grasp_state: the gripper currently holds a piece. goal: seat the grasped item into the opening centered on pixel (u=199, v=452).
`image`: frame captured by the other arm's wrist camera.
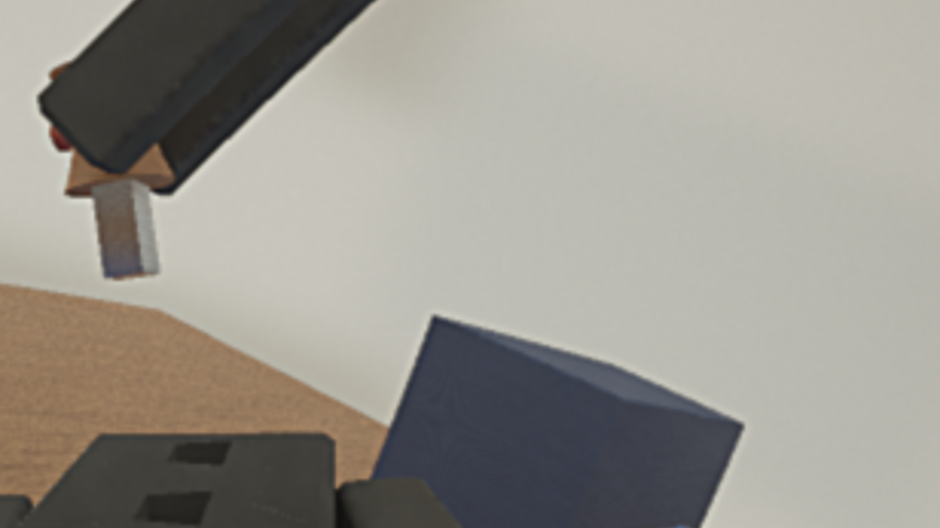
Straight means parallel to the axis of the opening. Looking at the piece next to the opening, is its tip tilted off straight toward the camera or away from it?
Its tip is tilted off toward the camera.
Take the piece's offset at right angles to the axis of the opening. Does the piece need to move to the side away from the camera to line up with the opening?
No
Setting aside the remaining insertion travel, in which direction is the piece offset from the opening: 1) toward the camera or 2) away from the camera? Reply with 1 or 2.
2
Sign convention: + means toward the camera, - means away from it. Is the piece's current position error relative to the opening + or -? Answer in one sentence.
The error is -.
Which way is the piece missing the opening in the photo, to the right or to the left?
It's missing it to the left.
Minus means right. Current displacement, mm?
9 mm
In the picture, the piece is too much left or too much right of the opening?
Too much left
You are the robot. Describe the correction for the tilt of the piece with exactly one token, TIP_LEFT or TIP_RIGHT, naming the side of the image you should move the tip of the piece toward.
TIP_LEFT
